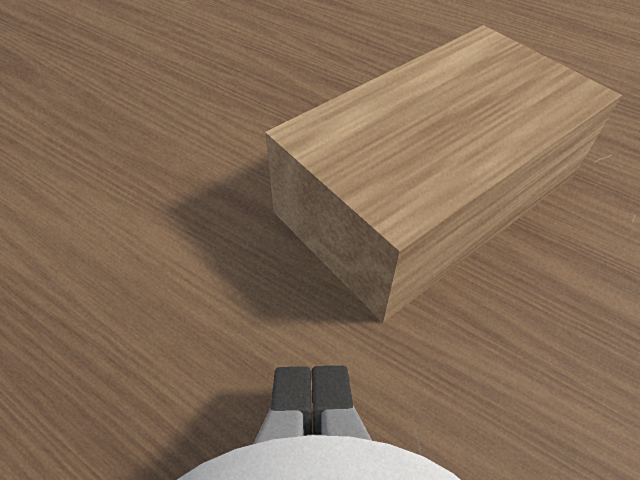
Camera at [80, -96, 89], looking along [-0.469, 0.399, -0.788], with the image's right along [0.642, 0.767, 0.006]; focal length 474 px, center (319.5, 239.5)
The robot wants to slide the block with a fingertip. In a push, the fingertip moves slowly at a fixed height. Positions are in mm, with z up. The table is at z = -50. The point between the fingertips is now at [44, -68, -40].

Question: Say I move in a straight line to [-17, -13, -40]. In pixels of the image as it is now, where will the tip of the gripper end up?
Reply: [319, 183]

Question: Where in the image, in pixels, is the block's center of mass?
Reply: [439, 156]

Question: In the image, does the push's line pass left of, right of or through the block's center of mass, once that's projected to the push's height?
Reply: Left of it

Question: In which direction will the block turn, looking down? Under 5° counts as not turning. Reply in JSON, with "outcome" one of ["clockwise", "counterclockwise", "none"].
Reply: {"outcome": "clockwise"}
